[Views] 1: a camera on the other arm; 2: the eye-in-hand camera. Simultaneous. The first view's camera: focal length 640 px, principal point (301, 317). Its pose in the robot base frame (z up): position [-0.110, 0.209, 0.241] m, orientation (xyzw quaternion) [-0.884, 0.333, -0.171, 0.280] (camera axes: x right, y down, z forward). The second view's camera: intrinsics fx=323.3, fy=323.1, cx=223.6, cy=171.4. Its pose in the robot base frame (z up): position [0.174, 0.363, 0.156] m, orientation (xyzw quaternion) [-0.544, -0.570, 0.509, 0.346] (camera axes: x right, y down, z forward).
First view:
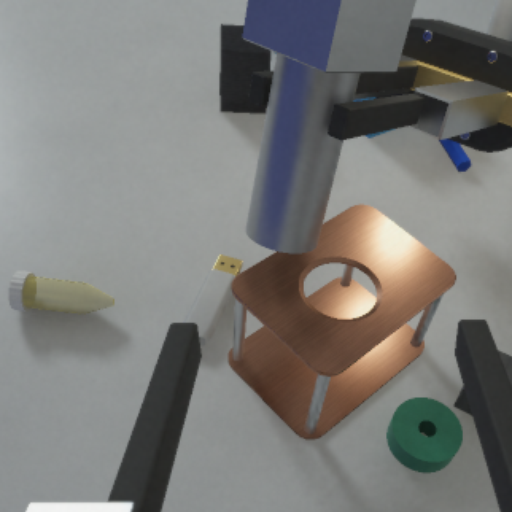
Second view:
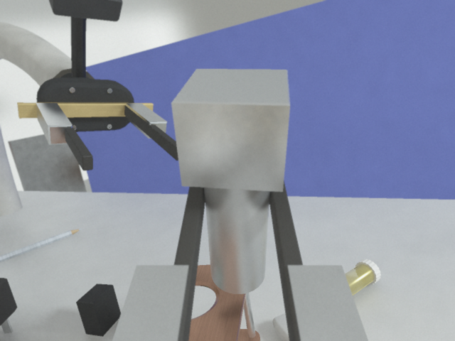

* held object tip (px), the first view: (282, 235)
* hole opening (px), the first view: (340, 287)
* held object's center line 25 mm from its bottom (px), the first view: (294, 175)
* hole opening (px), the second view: (188, 299)
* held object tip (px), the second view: (237, 270)
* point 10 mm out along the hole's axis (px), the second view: (185, 283)
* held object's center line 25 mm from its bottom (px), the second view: (237, 236)
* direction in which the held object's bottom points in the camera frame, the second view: [0.03, 0.84, 0.55]
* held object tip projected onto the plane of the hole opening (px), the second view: (241, 289)
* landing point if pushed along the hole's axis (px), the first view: (279, 255)
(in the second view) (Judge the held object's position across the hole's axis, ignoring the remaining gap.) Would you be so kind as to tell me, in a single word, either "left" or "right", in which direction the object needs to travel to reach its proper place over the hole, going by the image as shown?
left
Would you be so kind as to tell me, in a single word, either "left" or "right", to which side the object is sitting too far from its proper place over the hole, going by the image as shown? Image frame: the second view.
right
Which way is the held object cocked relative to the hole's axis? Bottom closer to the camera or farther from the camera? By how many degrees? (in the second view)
20° farther
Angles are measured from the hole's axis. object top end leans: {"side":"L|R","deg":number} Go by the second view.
{"side":"R","deg":4}
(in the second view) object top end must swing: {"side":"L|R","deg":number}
{"side":"L","deg":4}
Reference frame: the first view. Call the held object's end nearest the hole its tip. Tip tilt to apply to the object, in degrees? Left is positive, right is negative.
-3°
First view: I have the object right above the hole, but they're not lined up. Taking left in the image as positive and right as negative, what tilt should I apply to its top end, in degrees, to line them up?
3°
